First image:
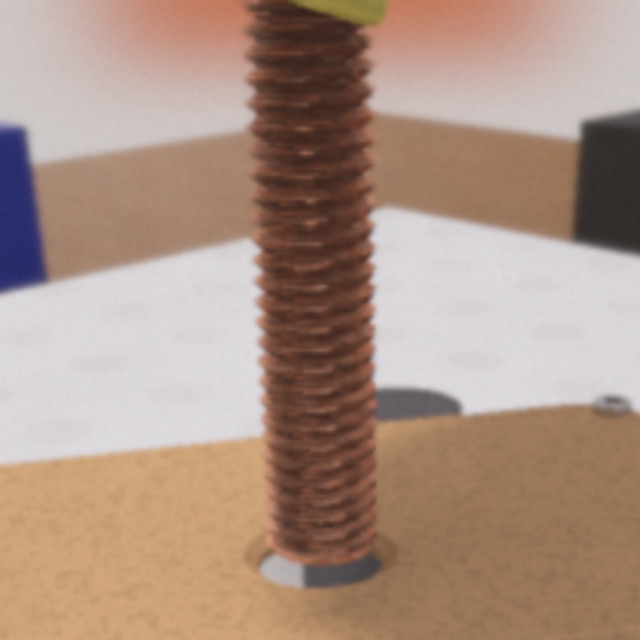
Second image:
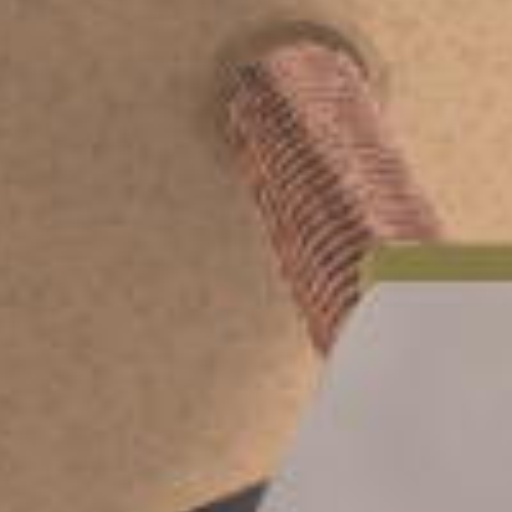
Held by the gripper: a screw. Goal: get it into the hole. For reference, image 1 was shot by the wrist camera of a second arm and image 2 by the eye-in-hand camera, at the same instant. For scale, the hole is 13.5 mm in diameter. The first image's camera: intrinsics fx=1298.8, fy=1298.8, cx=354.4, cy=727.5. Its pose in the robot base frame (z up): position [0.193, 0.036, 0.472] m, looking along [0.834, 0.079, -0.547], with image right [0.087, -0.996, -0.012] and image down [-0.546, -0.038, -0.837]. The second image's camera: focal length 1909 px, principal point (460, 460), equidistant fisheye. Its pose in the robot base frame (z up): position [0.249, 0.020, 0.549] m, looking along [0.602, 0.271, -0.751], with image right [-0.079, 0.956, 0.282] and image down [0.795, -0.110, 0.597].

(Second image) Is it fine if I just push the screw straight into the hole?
Yes. It's lined up and straight, so push it straight in.
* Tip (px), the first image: (321, 542)
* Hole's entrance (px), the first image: (320, 552)
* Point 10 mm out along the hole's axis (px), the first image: (318, 464)
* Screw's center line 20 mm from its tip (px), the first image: (316, 356)
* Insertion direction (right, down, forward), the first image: [0.01, 0.84, 0.55]
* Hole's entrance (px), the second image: (293, 100)
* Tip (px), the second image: (294, 105)
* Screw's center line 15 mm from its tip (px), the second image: (336, 194)
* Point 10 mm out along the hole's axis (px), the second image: (320, 156)
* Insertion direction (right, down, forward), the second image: [-0.28, -0.60, 0.75]
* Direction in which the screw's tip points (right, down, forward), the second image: [-0.28, -0.60, 0.75]
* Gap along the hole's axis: 1 mm
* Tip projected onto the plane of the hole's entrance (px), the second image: (291, 98)
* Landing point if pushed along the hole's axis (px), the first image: (322, 553)
